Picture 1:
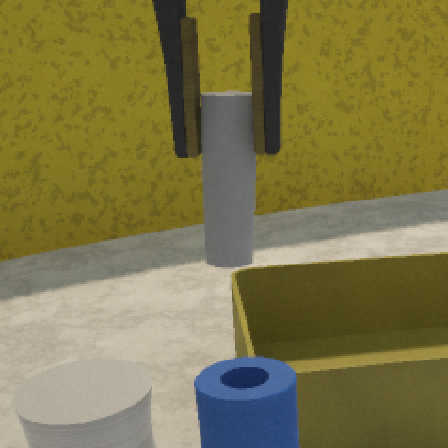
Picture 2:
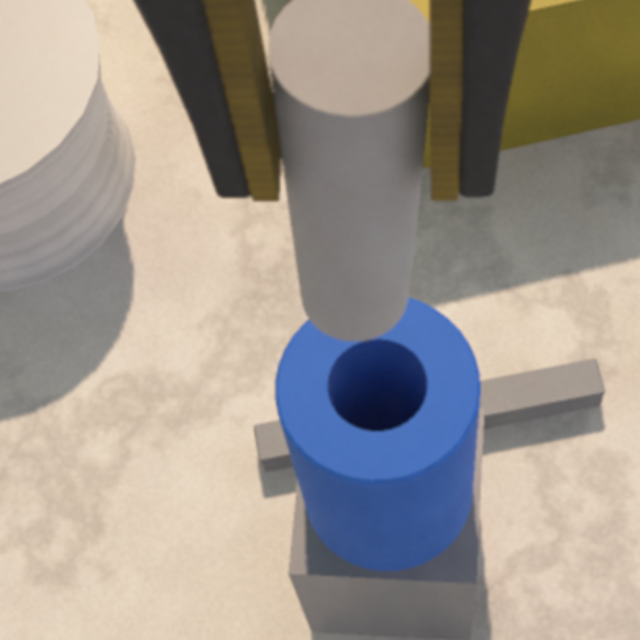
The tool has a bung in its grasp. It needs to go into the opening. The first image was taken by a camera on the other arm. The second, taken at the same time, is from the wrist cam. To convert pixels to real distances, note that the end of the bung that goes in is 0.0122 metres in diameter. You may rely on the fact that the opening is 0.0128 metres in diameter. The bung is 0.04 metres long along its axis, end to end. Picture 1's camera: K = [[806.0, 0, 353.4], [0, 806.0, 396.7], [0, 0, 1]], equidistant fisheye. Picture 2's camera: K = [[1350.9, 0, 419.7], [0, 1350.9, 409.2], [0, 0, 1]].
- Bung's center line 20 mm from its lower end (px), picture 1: (229, 178)
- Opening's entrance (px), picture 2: (377, 384)
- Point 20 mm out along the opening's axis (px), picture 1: (239, 304)
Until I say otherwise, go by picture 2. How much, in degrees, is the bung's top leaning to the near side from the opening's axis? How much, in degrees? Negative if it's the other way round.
-2
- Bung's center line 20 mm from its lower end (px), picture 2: (353, 187)
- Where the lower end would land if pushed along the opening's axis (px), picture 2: (369, 408)
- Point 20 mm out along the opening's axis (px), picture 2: (370, 316)
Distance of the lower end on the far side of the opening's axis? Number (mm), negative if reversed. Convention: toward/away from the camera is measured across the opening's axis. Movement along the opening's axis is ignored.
-3.1
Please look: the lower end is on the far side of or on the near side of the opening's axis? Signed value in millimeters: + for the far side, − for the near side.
-3.1
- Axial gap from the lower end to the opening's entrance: 32.1 mm
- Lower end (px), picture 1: (229, 261)
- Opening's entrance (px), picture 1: (244, 377)
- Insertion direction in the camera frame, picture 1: [0.01, 0.89, 0.46]
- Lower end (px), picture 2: (354, 293)
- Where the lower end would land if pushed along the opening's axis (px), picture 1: (238, 382)
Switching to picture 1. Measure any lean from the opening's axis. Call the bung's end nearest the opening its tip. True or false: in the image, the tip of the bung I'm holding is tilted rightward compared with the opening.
False
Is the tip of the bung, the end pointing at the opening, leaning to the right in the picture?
No
